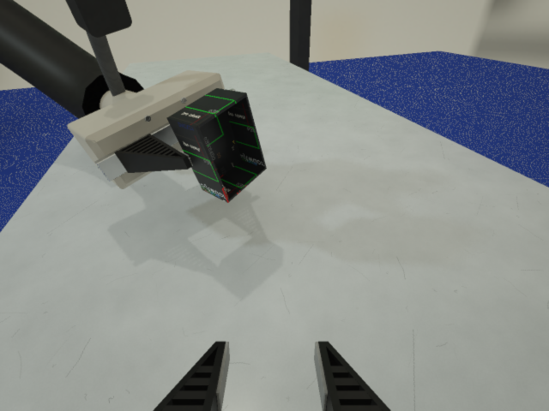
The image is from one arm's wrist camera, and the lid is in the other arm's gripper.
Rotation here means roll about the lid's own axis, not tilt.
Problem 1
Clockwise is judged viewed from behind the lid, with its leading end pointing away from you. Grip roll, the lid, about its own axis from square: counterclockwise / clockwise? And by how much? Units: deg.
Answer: Clockwise, 1 degree
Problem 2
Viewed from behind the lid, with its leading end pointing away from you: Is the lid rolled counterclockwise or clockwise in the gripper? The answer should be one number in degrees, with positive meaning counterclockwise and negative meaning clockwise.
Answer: -1
